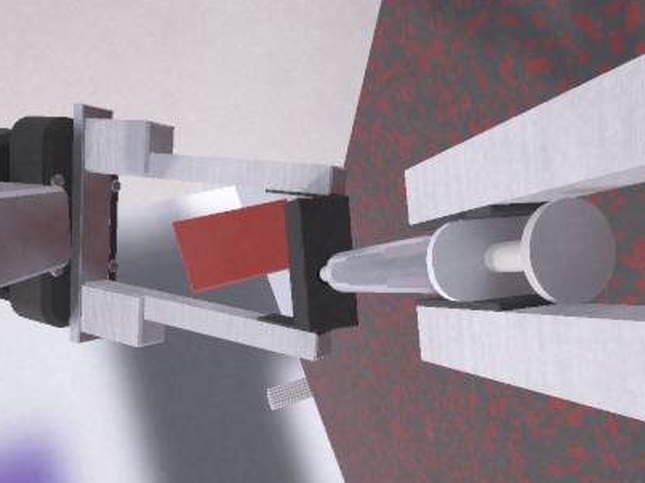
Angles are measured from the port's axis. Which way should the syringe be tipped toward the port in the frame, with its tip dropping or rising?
rising
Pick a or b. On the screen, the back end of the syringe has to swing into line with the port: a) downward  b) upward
a
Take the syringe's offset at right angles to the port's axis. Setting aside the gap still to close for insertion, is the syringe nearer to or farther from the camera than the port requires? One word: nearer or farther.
nearer
